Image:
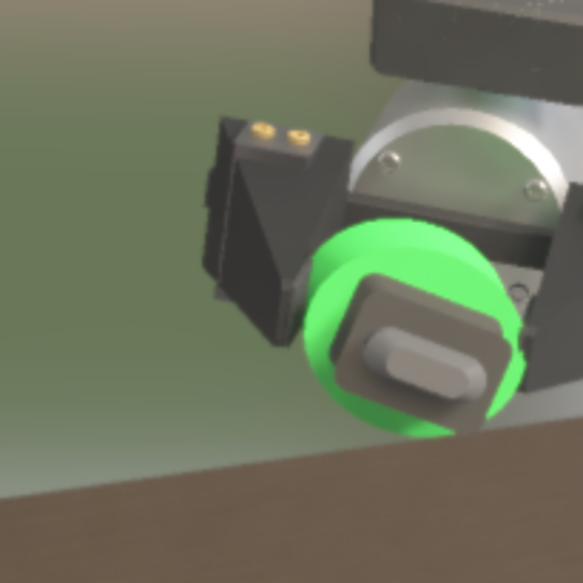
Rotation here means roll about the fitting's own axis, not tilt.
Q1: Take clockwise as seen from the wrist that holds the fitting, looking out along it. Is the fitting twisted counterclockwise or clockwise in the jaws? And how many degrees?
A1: 14 deg counterclockwise

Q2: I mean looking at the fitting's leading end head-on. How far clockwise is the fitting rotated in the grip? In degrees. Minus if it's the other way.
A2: 14
